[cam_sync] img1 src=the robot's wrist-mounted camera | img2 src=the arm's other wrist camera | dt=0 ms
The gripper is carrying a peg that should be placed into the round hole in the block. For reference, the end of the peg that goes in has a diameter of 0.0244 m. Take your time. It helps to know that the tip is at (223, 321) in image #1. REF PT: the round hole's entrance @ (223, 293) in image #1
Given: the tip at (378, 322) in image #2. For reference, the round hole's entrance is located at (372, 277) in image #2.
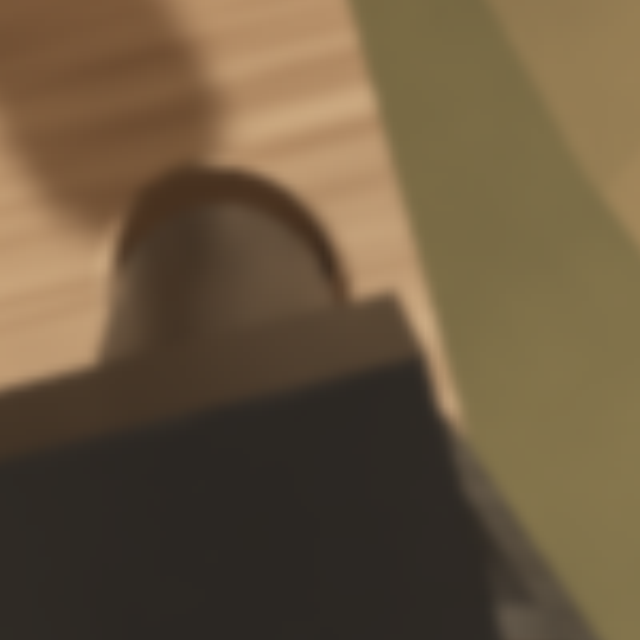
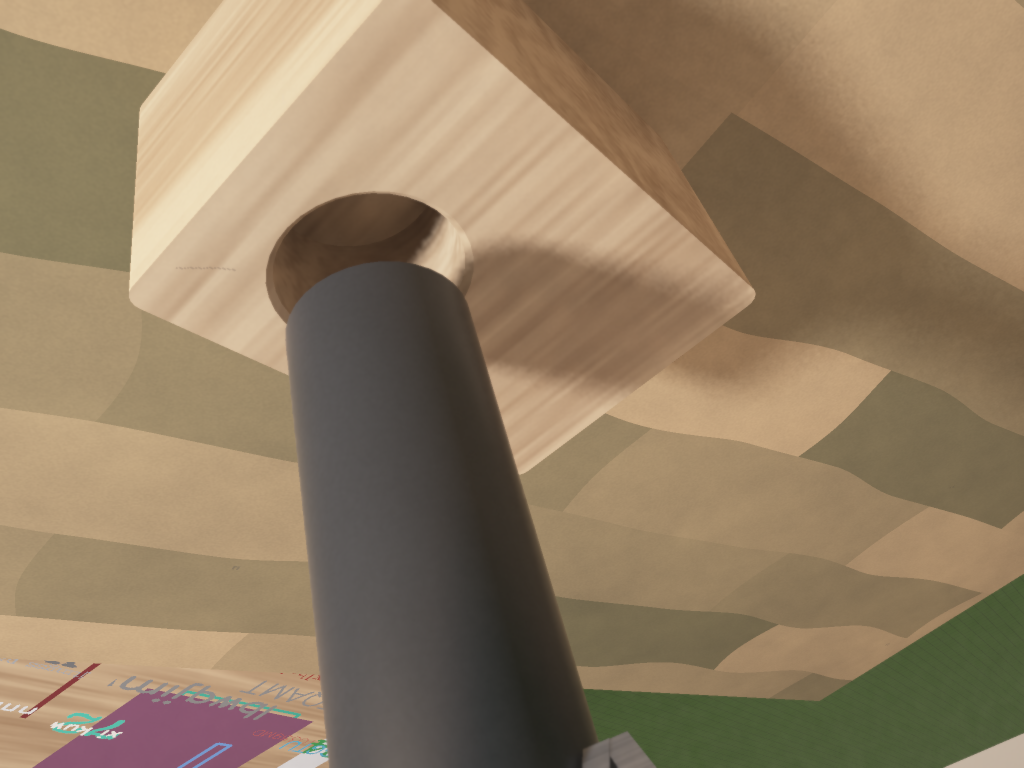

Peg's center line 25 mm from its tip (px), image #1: (224, 372)
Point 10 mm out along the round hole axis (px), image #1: (224, 310)
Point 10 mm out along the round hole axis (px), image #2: (382, 326)
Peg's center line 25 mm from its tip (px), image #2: (407, 471)
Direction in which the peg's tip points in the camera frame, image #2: [-0.24, -0.73, 0.64]
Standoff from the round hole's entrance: 10.2 mm
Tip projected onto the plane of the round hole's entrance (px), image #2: (368, 272)
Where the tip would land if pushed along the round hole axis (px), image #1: (223, 303)
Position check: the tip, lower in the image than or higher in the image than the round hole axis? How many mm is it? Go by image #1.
1.1 mm lower
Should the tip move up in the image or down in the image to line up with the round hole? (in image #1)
Up
